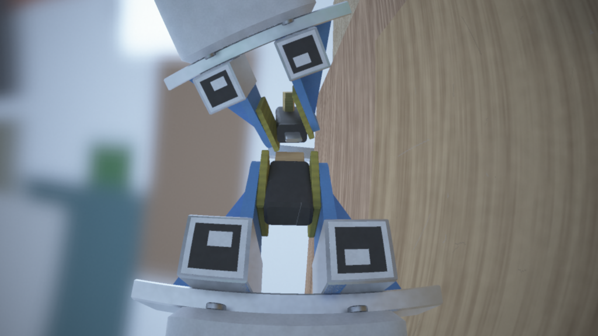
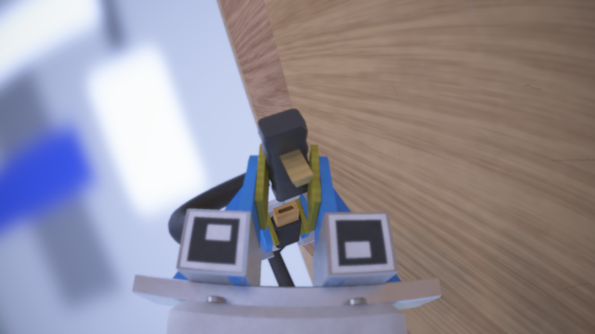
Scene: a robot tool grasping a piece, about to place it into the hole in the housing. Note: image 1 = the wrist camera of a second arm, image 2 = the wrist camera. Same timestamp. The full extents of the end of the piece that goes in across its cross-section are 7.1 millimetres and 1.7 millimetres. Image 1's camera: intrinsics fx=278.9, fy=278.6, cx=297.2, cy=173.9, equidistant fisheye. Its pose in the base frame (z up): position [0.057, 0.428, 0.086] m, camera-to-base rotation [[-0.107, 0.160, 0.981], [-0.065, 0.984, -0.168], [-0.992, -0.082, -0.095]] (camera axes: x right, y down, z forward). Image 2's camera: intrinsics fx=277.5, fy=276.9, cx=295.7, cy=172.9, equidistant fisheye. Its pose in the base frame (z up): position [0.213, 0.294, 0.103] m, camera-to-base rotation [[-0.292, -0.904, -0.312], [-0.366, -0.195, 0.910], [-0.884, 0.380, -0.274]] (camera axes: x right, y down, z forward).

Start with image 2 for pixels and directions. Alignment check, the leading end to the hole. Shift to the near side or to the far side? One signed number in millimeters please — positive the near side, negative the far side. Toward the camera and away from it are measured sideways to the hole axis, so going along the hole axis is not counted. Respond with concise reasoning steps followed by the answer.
Image 2: leading end at (292, 199), hole at (286, 209)
Image 1: leading end at (293, 140), hole at (289, 158)
Let g be the gap along the axis, d the offset away from image 2's camera, and s the offset to the right in image 2
s ≈ 2.4 mm
In image 2 it looks 4.2 mm out along the axis: 0.47 g + 0.88 d - 0.02 s = 4.2
In image 1 it looks 7.5 mm out along the axis: 0.45 g - 0.82 d + 0.35 s = 7.5
Solving: g = 12.0 mm, d = -1.6 mm
Answer: -1.6
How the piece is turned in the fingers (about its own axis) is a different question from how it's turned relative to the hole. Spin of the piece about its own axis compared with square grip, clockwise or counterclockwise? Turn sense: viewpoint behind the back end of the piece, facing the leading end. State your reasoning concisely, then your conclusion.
Across its leading end, its midline runs from (284, 202) to (299, 195)
Square in the fingers, that would run from (283, 199) to (300, 198)
So it's rolled about 22° counterclockwise
Answer: Counterclockwise
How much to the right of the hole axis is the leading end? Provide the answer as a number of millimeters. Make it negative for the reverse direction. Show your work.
Leading end at (292, 199), hole at (286, 209)
Gap along the axis ≈ 11.9 mm
Pushed straight in, it lands at (291, 212)
Its miss has a component of 5.5 px right
Scale that way ≈ 2.27 px/mm
Offset = 5.5 / 2.27 = 2.4 mm
Answer: +2.4
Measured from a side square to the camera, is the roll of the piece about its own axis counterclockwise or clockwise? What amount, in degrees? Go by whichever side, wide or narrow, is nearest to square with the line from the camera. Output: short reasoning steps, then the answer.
Across its leading end, its midline runs from (284, 202) to (299, 195)
Square to the camera, that would run from (283, 200) to (300, 197)
So it's rolled about 15° counterclockwise
Answer: 15° counterclockwise
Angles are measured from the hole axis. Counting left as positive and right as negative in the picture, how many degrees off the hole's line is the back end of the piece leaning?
5°
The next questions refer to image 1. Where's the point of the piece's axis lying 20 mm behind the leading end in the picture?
(290, 125)
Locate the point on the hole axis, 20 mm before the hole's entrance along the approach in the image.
(290, 138)
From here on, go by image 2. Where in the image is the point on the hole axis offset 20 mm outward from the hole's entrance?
(286, 184)
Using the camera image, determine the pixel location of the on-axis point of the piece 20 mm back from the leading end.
(287, 169)
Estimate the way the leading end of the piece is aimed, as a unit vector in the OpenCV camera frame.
[0.06, 0.58, 0.81]
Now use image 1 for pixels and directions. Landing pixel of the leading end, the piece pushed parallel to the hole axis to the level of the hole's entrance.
(294, 152)
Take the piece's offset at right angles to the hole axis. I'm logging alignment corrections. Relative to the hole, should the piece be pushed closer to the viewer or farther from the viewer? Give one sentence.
It should be pushed farther from the viewer.
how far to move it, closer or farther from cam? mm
farther, 2.4 mm
